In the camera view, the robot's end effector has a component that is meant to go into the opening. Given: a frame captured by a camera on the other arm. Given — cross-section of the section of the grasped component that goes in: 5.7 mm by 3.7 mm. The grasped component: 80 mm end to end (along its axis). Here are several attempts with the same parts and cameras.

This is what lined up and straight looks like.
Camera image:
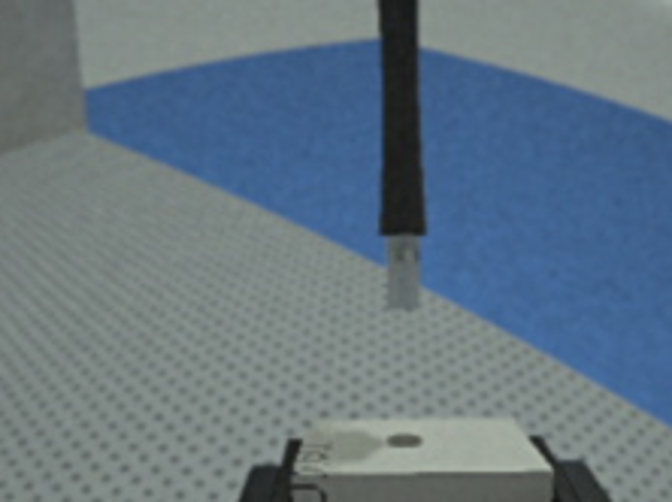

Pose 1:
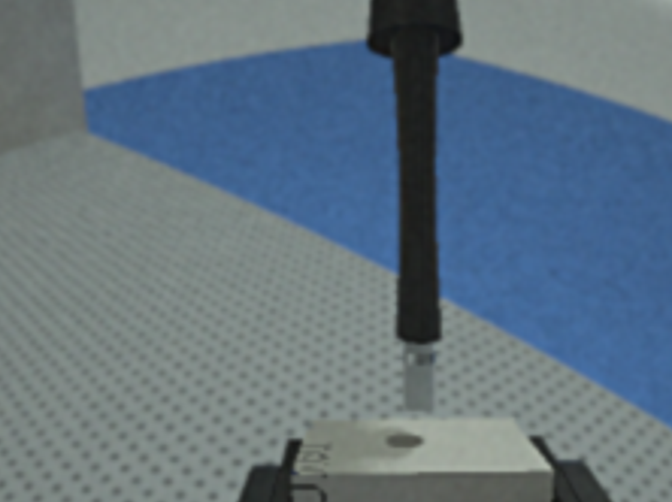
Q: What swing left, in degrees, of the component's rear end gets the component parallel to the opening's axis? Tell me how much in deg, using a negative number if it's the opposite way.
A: 0
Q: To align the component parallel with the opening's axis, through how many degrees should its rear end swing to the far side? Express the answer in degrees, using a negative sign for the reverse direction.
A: 0
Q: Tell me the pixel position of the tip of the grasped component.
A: (418, 406)
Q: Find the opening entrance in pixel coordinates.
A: (403, 440)

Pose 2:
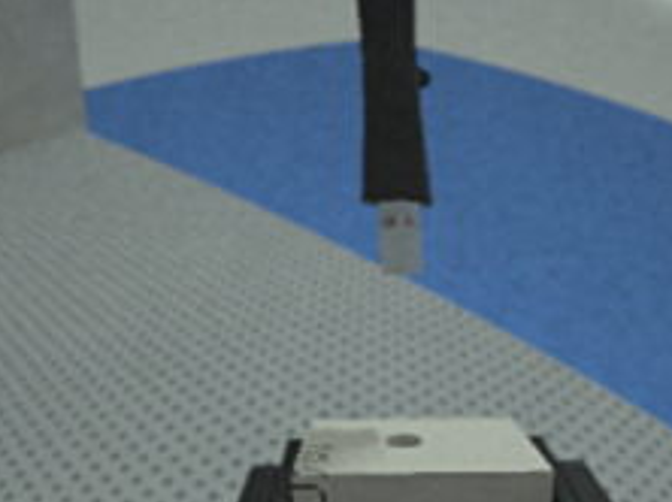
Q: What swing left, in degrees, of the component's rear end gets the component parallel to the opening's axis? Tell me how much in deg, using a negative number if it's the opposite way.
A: -2
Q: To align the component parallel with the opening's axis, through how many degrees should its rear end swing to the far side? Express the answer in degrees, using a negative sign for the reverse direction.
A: -2
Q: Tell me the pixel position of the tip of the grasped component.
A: (402, 274)
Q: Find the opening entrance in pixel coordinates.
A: (403, 440)

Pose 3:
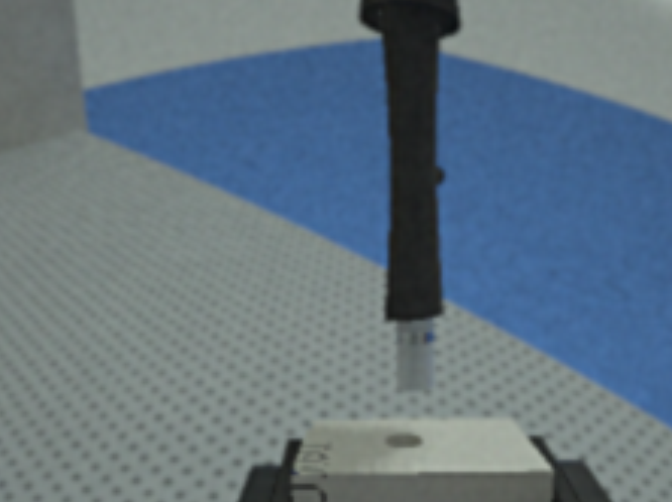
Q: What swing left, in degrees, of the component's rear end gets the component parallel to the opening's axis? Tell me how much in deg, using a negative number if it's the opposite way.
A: 0
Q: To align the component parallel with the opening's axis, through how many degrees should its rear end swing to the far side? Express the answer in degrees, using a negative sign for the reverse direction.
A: 0
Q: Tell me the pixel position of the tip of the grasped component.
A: (415, 387)
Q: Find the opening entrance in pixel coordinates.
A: (403, 440)
